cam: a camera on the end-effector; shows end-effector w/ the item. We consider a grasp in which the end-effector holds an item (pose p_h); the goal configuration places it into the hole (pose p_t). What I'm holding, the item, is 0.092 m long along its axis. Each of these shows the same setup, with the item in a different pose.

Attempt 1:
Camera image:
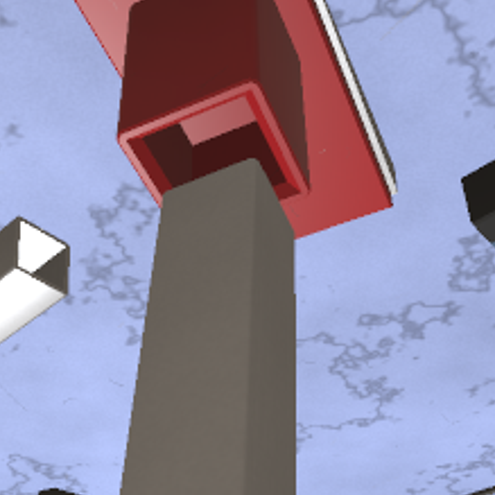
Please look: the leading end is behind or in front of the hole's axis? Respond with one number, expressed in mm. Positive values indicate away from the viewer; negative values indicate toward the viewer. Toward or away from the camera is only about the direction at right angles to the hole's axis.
0.5
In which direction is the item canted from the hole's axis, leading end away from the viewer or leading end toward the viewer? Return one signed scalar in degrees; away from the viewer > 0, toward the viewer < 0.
5
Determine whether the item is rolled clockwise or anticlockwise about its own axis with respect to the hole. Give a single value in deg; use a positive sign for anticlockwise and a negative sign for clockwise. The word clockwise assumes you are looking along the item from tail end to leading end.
1
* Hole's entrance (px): (215, 167)
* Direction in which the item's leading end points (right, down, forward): [0.06, -0.76, 0.65]

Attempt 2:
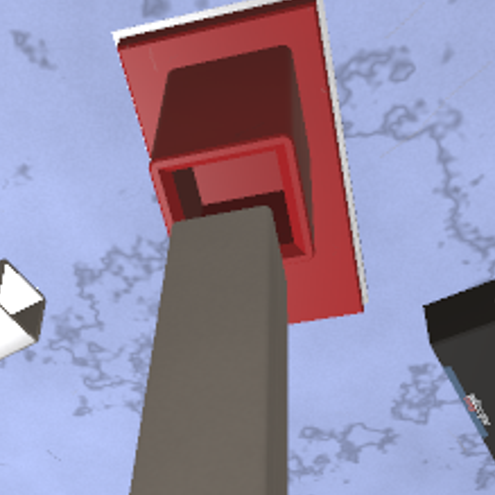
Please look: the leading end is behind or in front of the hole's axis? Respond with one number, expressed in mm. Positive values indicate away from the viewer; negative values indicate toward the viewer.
-0.2
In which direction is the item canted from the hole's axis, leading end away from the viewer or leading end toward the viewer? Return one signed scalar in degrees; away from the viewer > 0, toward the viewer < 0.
0
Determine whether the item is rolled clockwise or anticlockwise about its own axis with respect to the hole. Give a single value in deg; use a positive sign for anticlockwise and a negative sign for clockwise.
0
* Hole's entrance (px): (233, 213)
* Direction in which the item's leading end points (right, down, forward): [0.07, -0.69, 0.72]

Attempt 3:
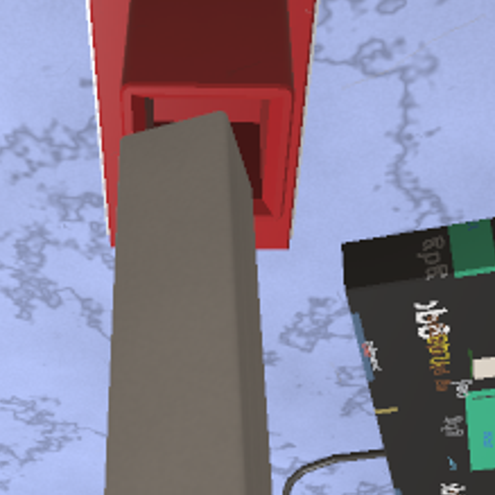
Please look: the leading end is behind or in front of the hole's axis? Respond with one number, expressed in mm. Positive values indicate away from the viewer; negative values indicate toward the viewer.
0.1
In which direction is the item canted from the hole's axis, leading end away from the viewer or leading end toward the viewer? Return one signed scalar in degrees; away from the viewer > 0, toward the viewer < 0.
-2
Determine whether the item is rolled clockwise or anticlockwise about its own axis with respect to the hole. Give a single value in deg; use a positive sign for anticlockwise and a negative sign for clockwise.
17
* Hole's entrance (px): (206, 158)
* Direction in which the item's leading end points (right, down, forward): [-0.01, -0.83, 0.56]
